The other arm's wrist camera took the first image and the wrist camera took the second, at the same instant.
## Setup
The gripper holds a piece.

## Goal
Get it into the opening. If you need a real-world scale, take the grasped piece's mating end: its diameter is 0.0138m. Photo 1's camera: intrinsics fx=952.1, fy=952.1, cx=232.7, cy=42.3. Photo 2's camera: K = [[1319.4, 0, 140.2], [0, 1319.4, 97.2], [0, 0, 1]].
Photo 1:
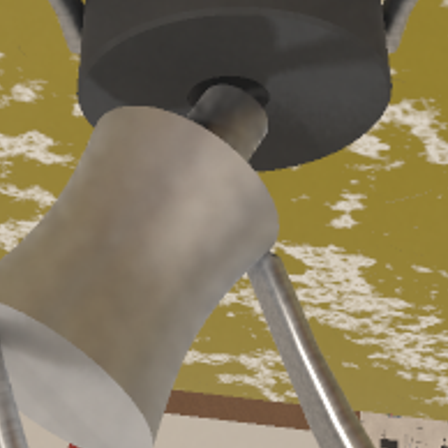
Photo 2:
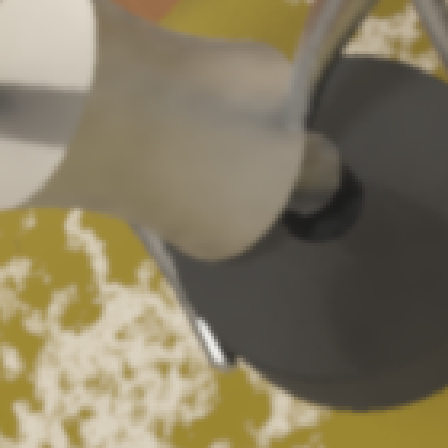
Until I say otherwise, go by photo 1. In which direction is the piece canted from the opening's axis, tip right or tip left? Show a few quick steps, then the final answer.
Tip at [236, 111]
50 mm back along its center line: [84, 324]
If it were straight, that would be at [242, 386]
The difference has a component of 154.5 px left
At about 6.45 px/mm, that's 154.5 / 6.45 = 24.0 mm
Its rear end leans asin(24.0 / 50) = 29° that way, so its tip points right
So: Right
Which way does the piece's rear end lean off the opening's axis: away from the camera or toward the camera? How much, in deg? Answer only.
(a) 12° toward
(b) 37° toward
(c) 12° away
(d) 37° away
a
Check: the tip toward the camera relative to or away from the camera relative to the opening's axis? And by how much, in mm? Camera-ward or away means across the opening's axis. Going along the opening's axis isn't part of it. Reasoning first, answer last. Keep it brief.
Photo 1: tip at [236, 111], opening at [228, 98]
Photo 2: tip at [313, 175], opening at [319, 200]
Let g be the gap along the axis, d the offset away from photo 1's camera, and s the offset to the right in photo 1
s ≈ 1.5 mm
In photo 1 it looks 2.5 mm out along the axis: 0.85 g + 0.52 d = 2.5
In photo 2 it looks 4.1 mm out along the axis: 0.42 g - 0.9 d - 0.09 s = 4.1
Solving: g = 4.5 mm, d = -2.6 mm
So: 2.6 mm toward
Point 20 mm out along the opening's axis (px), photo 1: [229, 193]
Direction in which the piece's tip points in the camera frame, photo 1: [0.47, -0.61, 0.64]
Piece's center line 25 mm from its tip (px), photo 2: [203, 142]
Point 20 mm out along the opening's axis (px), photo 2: [289, 158]
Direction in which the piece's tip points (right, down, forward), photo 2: [0.79, 0.25, 0.56]
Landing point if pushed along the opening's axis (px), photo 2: [320, 184]
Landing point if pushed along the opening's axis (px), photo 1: [236, 90]
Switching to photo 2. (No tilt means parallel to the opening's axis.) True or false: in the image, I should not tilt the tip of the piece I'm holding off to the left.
False
